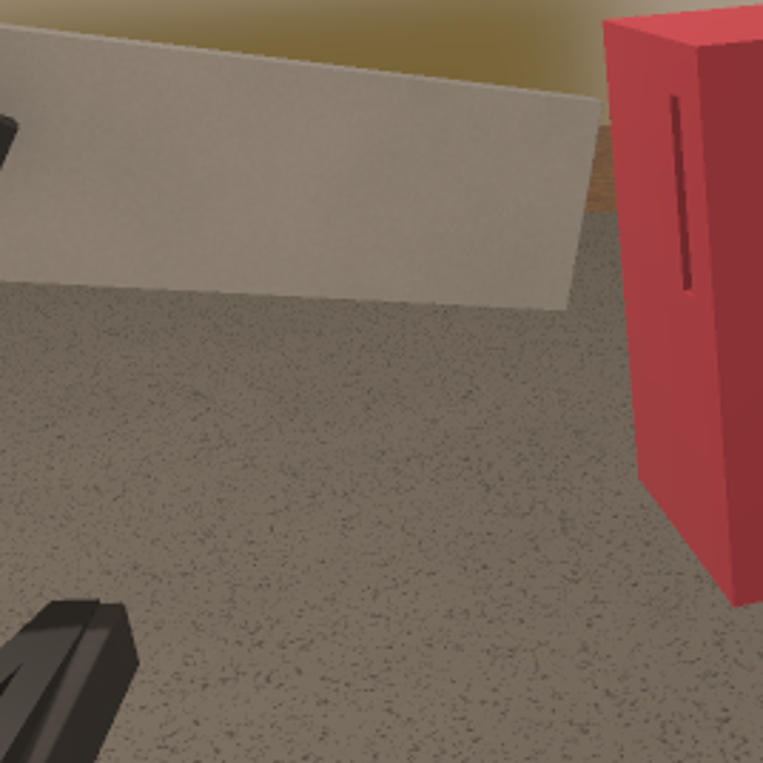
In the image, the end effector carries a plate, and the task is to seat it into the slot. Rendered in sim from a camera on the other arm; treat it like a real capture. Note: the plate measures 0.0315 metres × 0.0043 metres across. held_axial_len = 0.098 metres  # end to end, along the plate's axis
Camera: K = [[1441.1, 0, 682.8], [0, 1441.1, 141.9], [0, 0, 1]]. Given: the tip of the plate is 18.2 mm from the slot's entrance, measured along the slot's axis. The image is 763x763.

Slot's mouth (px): (681, 196)
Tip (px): (580, 204)
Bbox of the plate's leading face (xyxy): [557, 97, 604, 310]
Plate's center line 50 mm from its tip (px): (231, 173)
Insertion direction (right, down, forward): [0.95, -0.12, 0.29]
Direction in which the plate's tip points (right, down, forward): [0.89, 0.10, 0.44]
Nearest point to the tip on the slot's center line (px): (568, 211)
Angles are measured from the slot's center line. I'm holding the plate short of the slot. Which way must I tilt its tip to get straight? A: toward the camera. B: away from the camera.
A
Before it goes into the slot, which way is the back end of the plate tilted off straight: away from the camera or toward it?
The back end is tilted 11° toward the camera.
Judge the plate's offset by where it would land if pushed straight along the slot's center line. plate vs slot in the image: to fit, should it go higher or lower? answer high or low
low
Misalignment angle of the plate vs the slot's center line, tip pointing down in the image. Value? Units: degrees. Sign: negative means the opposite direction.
12
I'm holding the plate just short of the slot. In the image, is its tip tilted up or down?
Down
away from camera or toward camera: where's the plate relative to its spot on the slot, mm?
toward camera, 9.3 mm
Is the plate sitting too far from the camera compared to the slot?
No
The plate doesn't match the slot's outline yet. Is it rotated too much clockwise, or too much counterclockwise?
It's rotated too much clockwise.
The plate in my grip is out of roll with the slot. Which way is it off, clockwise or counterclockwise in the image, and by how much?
Clockwise, by 3°.
